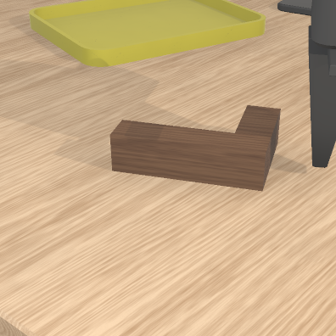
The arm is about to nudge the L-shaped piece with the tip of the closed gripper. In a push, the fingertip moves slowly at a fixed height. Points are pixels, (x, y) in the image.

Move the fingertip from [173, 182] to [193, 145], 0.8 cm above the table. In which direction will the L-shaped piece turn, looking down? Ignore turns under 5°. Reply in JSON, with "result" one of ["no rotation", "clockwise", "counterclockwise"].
{"result": "clockwise"}
